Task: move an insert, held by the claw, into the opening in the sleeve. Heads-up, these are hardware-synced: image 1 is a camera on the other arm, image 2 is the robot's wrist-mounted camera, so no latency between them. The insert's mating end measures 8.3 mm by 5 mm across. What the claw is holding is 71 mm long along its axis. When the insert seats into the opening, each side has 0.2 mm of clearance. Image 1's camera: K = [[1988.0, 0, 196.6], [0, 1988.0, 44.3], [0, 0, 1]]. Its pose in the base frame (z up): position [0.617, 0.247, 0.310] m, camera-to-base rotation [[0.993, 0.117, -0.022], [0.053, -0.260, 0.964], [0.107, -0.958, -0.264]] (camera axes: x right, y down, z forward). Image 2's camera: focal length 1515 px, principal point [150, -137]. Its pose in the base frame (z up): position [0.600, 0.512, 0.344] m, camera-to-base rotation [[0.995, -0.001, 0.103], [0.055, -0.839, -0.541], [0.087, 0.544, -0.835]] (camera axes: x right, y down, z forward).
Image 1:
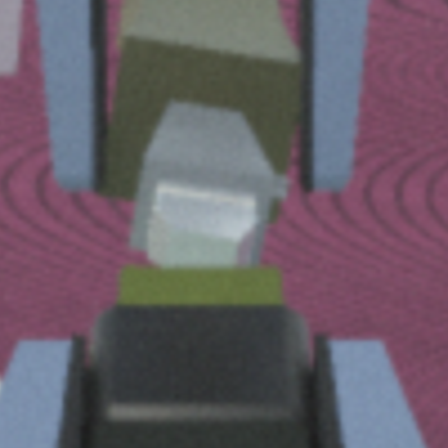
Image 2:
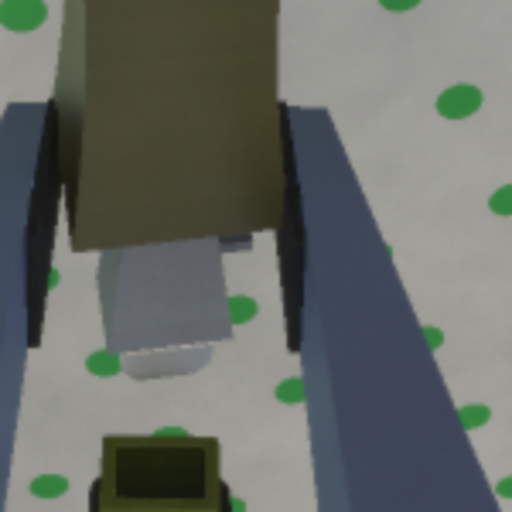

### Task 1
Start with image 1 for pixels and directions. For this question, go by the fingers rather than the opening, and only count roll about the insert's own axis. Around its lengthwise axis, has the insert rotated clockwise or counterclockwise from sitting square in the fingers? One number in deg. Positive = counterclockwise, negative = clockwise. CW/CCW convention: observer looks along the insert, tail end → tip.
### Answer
+10

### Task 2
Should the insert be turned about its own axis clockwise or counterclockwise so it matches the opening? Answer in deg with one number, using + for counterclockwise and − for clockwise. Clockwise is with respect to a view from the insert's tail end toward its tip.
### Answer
-10

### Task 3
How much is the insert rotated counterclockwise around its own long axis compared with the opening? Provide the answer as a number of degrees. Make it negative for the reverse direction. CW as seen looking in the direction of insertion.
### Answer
+10

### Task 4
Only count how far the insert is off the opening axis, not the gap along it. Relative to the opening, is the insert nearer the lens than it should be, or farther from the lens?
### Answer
Farther
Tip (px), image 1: [201, 253]
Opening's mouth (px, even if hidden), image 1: [200, 315]
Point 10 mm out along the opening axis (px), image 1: [200, 257]
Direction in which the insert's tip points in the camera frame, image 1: [0.00, 0.32, -0.95]
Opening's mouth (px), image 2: [160, 471]
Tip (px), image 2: [162, 361]
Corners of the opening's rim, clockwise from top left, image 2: [116, 445], [204, 447], [205, 498], [114, 496]
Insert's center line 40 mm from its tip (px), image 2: [167, 45]
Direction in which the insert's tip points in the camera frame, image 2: [0.00, 0.80, 0.60]
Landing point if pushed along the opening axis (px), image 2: [161, 453]
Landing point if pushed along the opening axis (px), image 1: [201, 339]
